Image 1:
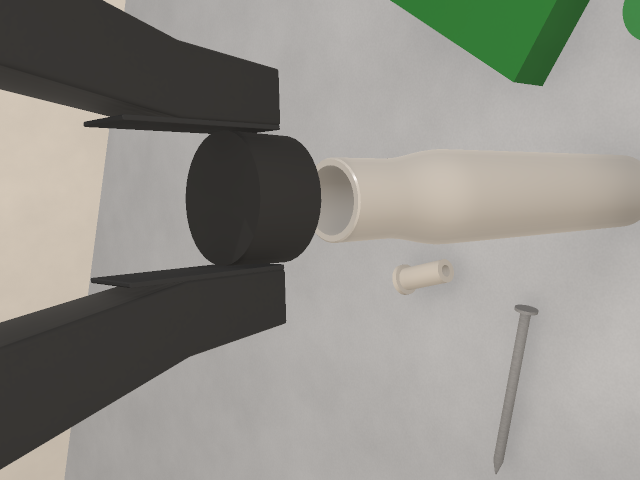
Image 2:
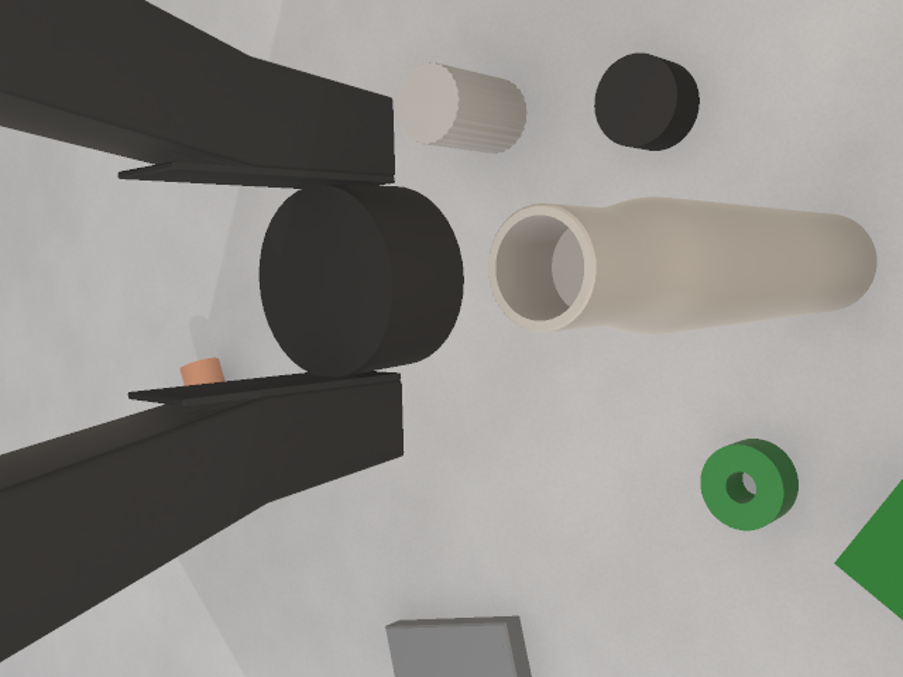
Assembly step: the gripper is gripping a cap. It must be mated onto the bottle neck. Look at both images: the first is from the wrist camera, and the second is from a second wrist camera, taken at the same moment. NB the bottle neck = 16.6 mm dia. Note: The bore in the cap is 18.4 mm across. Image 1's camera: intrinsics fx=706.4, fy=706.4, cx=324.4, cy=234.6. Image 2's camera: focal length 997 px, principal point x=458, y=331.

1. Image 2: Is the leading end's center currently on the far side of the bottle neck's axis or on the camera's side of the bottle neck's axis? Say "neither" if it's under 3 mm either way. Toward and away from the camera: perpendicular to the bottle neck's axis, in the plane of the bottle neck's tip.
Far side

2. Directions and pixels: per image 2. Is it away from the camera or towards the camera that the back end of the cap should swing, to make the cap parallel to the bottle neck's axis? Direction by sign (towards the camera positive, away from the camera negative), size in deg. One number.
1

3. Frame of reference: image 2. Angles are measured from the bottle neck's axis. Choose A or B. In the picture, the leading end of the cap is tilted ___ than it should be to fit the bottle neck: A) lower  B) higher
B
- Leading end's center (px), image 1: x=281, y=199
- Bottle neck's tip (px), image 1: x=330, y=200
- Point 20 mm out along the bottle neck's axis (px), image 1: x=243, y=203
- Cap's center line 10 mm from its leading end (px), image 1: x=231, y=198
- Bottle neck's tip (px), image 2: x=538, y=268
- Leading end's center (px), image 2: x=396, y=276
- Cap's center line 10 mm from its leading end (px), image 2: x=335, y=281
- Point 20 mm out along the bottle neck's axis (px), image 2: x=439, y=269
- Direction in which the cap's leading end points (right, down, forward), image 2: [0.63, -0.10, 0.77]
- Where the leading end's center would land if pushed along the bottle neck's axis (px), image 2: x=486, y=273
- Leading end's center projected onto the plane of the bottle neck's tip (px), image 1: x=359, y=196
